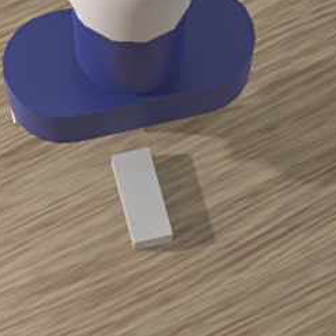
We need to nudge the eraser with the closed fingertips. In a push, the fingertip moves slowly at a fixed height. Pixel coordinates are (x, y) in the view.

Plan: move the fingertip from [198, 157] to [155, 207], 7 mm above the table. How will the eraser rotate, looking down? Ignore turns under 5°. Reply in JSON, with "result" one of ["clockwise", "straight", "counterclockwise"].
{"result": "clockwise"}
